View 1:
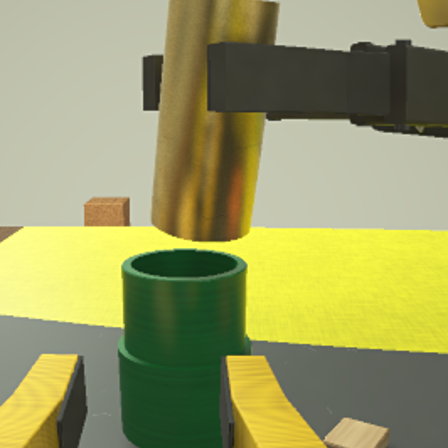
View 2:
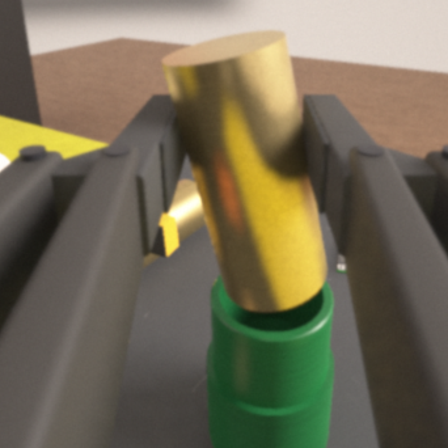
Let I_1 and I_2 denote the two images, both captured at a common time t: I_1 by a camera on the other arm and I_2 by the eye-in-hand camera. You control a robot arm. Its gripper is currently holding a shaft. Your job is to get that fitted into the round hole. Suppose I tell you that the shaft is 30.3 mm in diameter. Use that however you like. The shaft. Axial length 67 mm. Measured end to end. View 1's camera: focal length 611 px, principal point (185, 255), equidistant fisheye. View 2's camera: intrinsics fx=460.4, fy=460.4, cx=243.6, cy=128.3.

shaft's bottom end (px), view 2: (274, 272)
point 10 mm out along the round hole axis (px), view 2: (272, 265)
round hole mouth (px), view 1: (184, 262)
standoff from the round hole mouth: 11.9 mm
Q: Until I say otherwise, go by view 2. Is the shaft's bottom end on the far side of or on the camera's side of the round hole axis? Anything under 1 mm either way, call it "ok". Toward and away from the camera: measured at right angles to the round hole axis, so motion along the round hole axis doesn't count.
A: camera's side
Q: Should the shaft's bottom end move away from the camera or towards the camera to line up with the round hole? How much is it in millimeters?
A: away, 5.7 mm
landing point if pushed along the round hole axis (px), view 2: (273, 305)
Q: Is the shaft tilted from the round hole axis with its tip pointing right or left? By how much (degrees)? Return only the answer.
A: right, 12°
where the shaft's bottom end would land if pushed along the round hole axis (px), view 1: (200, 260)
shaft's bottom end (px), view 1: (200, 222)
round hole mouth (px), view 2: (271, 292)
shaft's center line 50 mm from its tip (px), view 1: (218, 56)
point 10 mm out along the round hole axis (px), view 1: (184, 230)
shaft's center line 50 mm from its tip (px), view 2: (238, 113)
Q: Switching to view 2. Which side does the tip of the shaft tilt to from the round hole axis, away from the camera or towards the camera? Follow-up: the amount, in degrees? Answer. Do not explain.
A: away, 1°
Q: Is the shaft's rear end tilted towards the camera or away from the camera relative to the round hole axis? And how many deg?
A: towards, 1°
